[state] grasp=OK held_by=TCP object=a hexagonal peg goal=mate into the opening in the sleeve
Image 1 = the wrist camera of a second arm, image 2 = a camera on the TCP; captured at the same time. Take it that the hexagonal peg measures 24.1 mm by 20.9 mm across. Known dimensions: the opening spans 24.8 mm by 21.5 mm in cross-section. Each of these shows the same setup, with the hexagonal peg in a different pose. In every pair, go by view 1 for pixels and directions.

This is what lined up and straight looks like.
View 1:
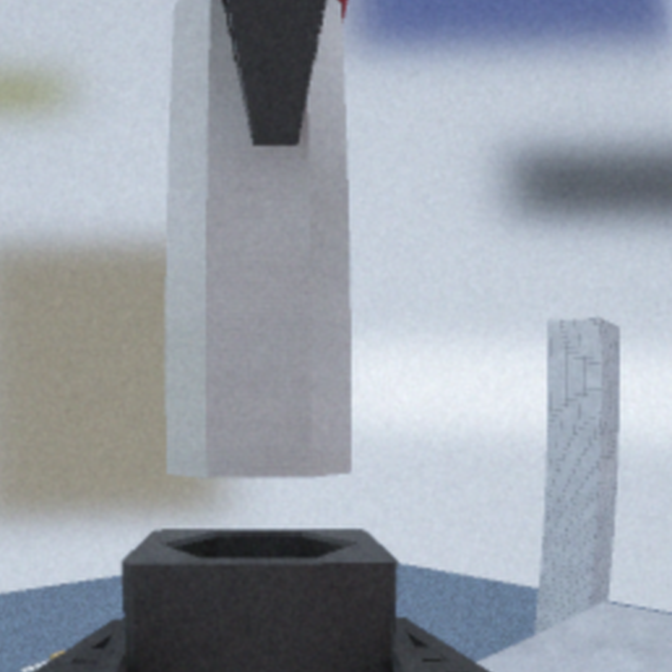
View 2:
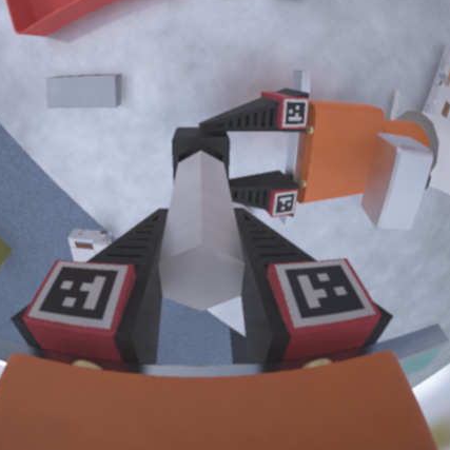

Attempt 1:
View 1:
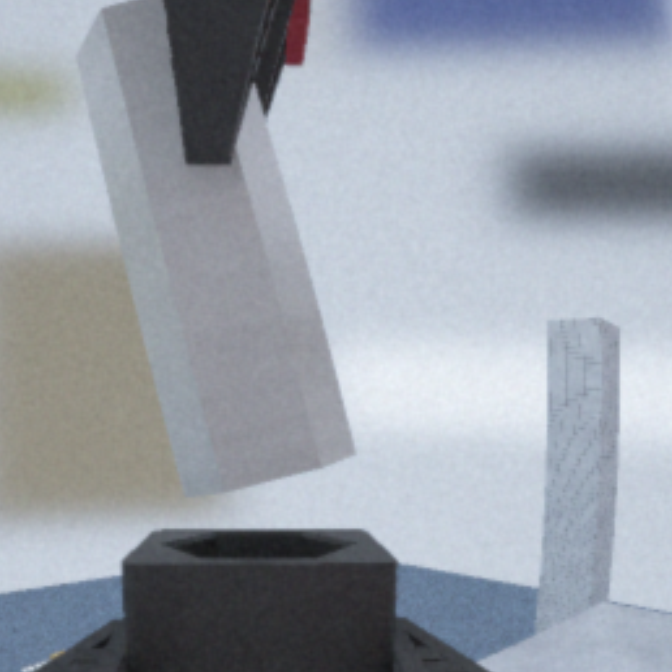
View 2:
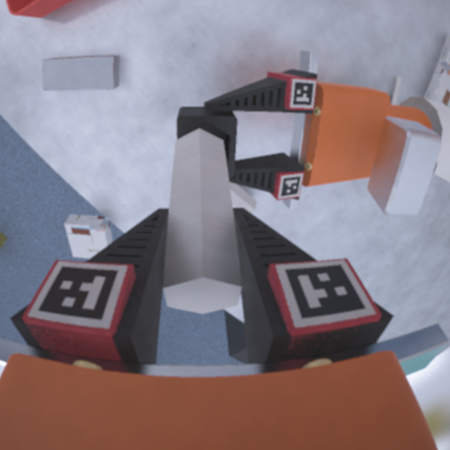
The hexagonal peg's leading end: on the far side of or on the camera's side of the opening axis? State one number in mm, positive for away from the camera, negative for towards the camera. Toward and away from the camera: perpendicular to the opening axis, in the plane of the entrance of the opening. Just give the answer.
3.7

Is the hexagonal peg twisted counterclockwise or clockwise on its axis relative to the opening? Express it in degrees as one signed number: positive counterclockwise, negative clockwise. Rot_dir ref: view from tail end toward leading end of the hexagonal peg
0.5

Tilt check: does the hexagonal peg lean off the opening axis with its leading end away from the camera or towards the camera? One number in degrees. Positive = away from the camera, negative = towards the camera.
0.0

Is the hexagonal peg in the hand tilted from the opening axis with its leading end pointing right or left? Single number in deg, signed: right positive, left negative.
14.1

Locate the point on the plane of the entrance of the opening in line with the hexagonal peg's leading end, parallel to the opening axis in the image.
(271, 539)

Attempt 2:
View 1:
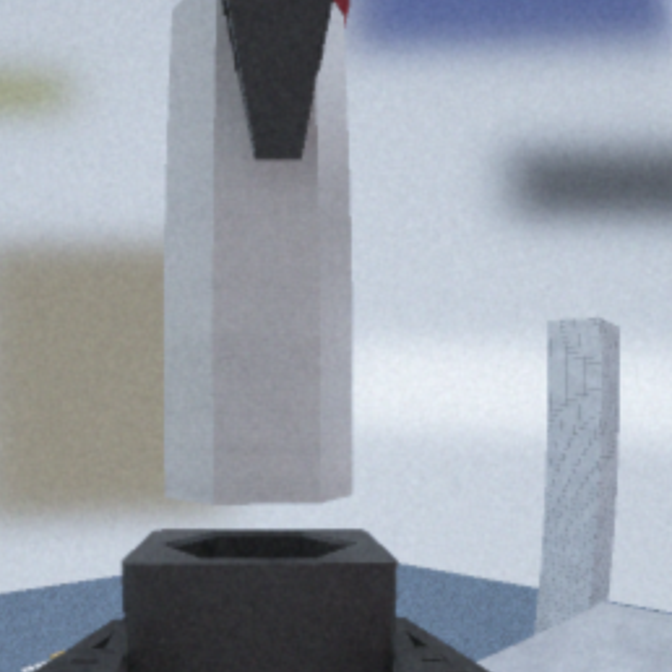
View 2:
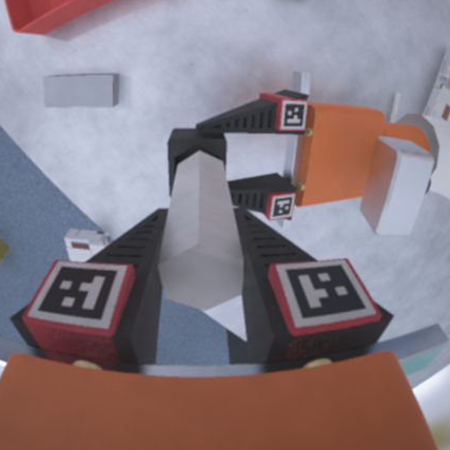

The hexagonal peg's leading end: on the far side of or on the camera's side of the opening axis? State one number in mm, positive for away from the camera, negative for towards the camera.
-2.1

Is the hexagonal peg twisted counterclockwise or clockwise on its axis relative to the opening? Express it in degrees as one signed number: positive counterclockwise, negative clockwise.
4.6

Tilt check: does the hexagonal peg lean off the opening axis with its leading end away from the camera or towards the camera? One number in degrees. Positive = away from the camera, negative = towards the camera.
0.0

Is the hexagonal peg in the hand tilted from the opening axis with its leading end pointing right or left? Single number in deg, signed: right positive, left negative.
0.0

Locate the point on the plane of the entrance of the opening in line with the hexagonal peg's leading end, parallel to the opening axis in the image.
(260, 545)

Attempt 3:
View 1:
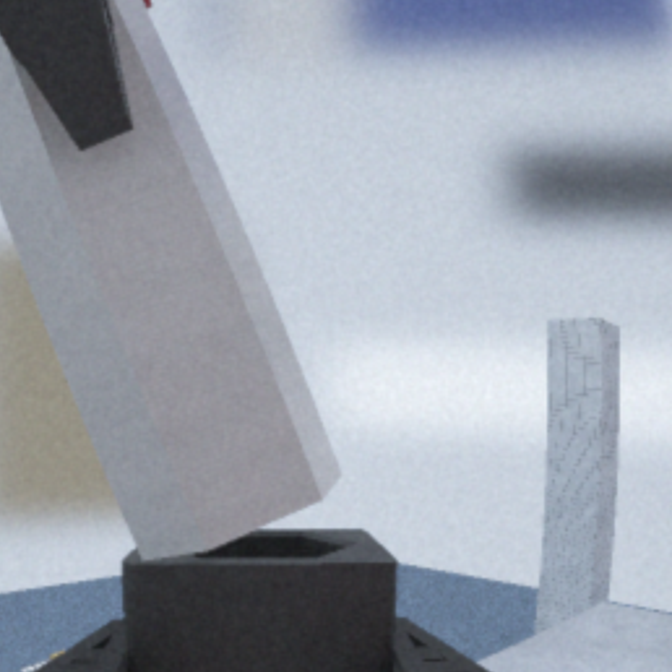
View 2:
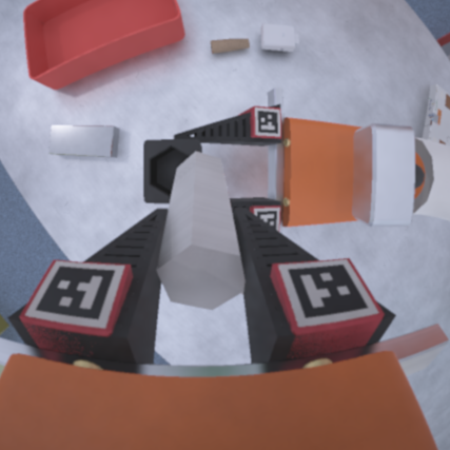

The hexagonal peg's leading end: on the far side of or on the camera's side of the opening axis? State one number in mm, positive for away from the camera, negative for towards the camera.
-15.2

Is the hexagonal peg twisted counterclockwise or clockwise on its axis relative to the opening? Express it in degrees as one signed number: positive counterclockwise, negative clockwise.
12.7

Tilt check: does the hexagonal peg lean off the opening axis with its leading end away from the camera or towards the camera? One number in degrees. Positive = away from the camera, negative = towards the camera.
2.4

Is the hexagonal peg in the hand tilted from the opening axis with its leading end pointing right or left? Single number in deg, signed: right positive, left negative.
21.4

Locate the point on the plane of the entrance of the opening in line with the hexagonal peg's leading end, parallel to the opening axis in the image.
(245, 565)

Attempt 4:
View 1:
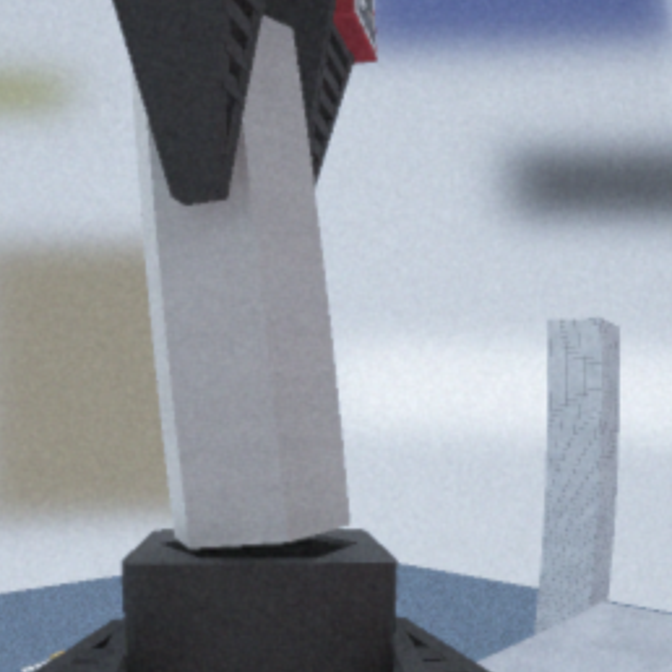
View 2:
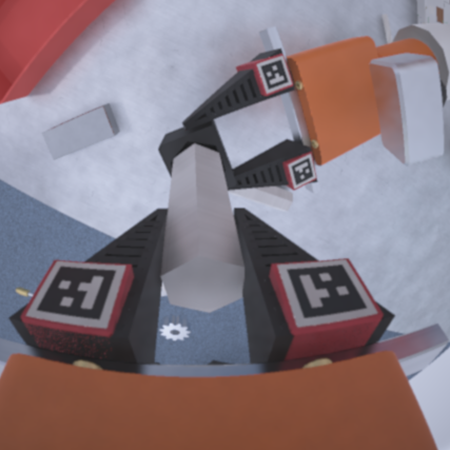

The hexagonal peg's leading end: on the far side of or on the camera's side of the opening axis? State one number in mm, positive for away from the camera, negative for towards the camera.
0.0

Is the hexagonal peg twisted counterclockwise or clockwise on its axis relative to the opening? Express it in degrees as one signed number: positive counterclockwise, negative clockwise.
-14.5

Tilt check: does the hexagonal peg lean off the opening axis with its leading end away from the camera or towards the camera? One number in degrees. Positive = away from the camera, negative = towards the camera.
-0.2

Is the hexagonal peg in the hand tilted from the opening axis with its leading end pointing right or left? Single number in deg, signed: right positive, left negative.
5.7

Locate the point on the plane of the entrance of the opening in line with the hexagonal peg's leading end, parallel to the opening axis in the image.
(259, 543)

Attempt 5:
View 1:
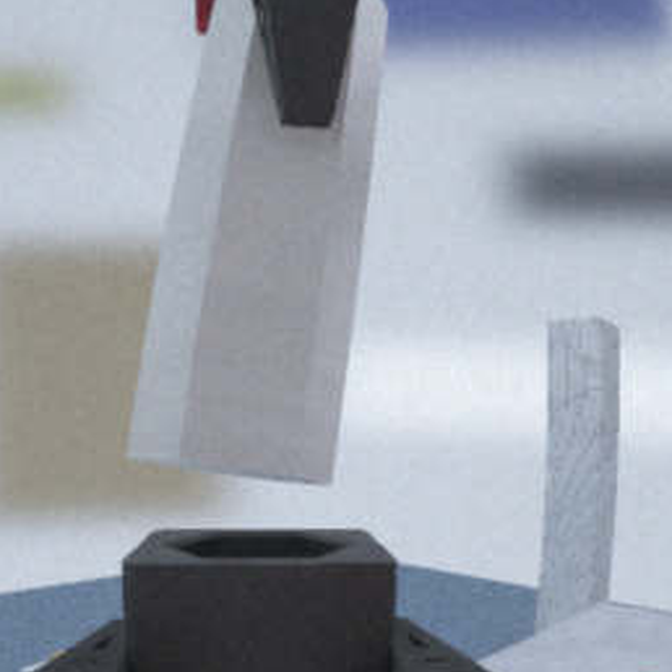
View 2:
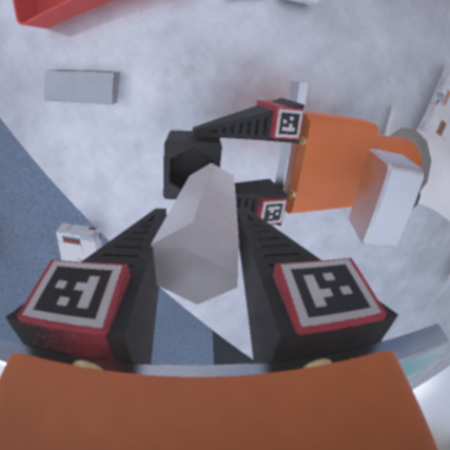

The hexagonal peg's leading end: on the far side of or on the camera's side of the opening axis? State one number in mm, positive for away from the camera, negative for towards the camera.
-10.2

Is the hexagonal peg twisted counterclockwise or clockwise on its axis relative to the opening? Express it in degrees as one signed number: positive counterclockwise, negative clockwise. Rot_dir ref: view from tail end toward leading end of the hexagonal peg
6.1

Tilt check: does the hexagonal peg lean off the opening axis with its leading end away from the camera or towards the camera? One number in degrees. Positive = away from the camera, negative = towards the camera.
-6.1

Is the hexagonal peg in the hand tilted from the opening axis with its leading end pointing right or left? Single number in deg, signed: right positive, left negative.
-8.4

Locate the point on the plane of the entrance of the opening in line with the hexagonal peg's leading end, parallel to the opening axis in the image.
(230, 557)
